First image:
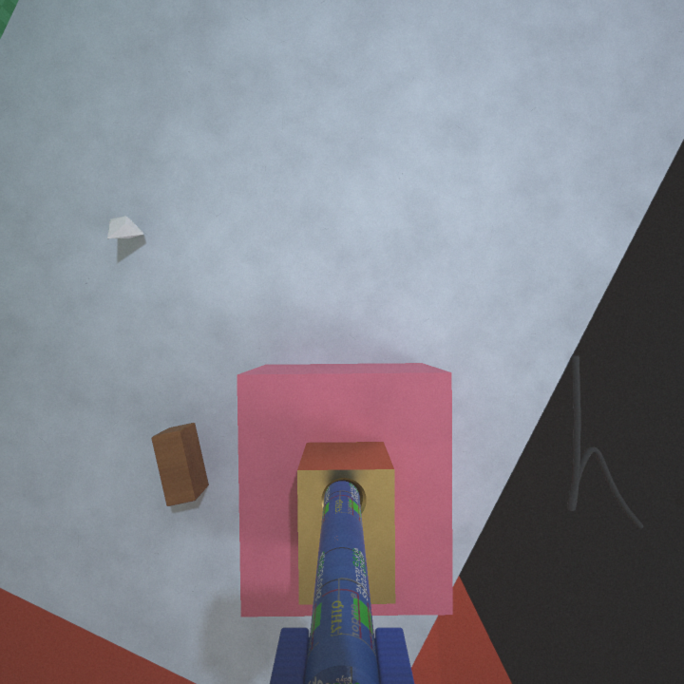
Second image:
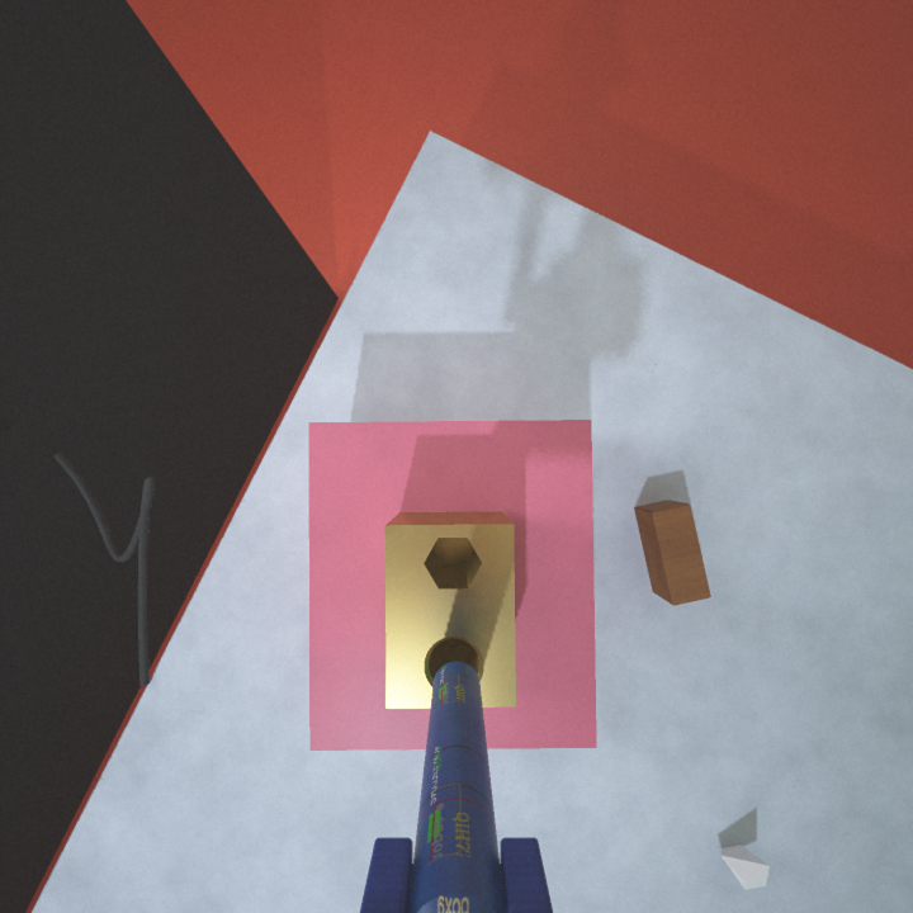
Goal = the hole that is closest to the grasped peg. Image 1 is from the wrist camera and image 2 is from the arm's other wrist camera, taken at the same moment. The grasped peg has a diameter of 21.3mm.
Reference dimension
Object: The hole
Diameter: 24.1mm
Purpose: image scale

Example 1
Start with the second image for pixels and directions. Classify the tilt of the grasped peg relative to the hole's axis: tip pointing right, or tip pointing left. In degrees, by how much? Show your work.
Tip at (456, 683)
50 mm back along its center line: (456, 768)
If it were straight, that would be at (456, 771)
The difference has a component of 0.1 px left
At about 3.08 px/mm, that's 0.1 / 3.08 = 0.0 mm
Its tail end leans asin(0.0 / 50) = 0° that way
=> 0°
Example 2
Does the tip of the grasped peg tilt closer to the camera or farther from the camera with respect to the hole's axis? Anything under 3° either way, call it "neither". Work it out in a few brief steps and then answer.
If it were straight, the grasped peg would be seen about 30° from end-on
It's seen about 28° from end-on
Its tail end leans 30 - 28 = 2° closer to the camera, so its tip points farther from the camera
=> neither
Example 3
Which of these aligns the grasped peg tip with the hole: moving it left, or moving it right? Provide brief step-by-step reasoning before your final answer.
Tip at (456, 683), hole at (453, 666)
Gap along the axis ≈ 5.1 mm
Pushed straight in, it lands at (456, 677)
Its miss has a component of 2.8 px right
Scale that way ≈ 2.14 px/mm
Offset = 2.8 / 2.14 = 1.3 mm
=> left
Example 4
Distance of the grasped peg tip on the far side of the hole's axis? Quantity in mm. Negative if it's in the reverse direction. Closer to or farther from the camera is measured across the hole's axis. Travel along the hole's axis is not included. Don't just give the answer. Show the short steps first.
The second image: tip at (456, 683), hole at (453, 666)
The first image: tip at (341, 496), hole at (343, 500)
Let g be the gap along the axis, d the offset away from the second image's camera, and s the offset to the right in the second image
s ≈ 1.3 mm
In the second image it looks 6.8 mm out along the axis: 0.46 g + 0.89 d - 0.01 s = 6.8
In the first image it looks -1.8 mm out along the axis: 0.5 g - 0.87 d - 0.02 s = -1.8
Solving: g = 5.1 mm, d = 5.0 mm
=> 5.0
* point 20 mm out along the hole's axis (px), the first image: (344, 520)
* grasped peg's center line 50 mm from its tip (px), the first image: (341, 562)
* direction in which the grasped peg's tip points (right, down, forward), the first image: [0.00, -0.04, 1.00]
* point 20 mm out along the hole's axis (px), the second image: (453, 691)
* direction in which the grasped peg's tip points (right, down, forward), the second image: [0.00, 0.04, 1.00]
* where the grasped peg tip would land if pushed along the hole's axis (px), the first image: (341, 492)
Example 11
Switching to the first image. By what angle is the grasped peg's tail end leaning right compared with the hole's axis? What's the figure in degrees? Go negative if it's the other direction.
0
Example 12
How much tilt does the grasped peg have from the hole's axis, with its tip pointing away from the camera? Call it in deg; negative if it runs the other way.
-1
